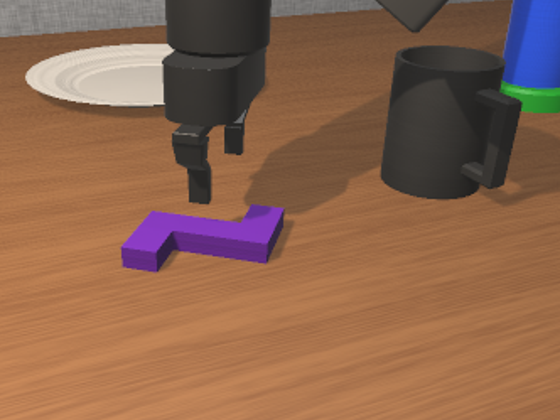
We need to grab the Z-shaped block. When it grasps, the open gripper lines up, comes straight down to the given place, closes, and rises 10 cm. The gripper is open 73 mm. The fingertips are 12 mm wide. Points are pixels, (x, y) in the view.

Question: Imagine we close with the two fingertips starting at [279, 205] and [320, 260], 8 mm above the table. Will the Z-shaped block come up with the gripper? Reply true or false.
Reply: false
